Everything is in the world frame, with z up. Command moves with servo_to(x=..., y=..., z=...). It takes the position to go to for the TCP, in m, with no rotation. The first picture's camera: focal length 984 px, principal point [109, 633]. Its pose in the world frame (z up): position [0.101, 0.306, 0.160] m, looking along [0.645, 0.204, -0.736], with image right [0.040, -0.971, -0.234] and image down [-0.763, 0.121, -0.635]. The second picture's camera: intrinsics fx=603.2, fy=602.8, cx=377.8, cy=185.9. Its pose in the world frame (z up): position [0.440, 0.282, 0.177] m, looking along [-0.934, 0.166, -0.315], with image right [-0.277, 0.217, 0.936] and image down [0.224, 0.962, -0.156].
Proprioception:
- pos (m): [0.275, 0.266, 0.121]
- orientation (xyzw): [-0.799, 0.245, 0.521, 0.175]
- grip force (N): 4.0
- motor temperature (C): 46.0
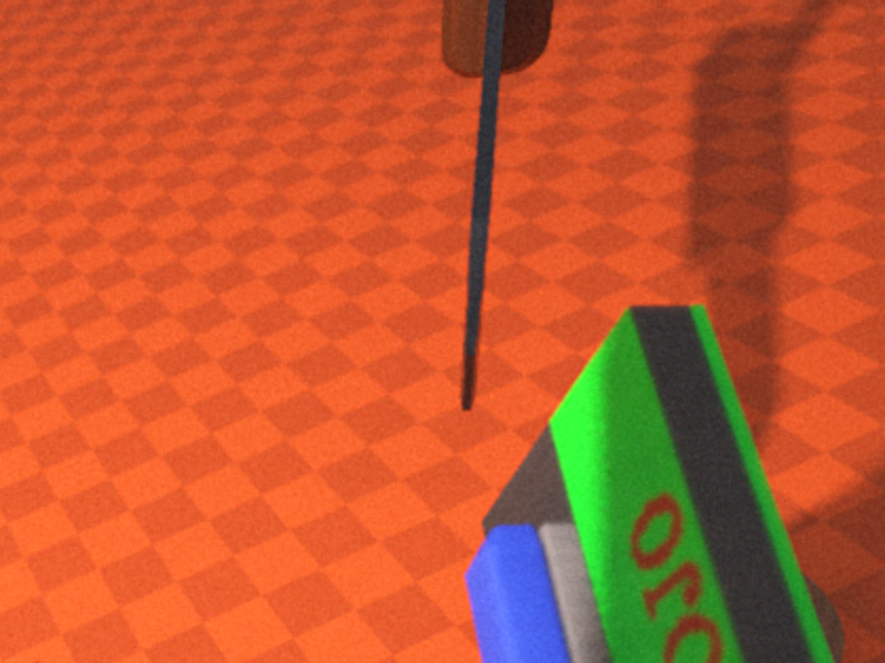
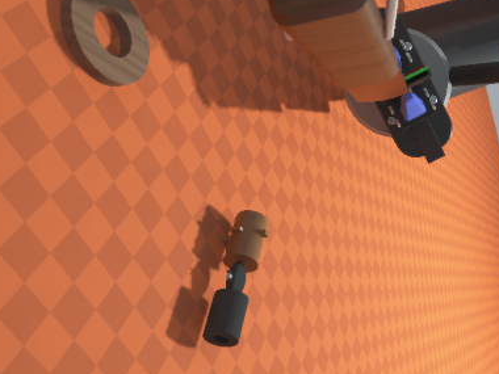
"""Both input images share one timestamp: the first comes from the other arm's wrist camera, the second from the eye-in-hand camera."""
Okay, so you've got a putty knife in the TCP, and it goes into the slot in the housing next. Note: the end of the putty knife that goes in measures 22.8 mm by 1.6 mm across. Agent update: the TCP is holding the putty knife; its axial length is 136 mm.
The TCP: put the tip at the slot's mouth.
servo_to(x=0.259, y=0.262, z=0.127)
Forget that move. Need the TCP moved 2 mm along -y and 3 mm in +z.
servo_to(x=0.275, y=0.264, z=0.124)
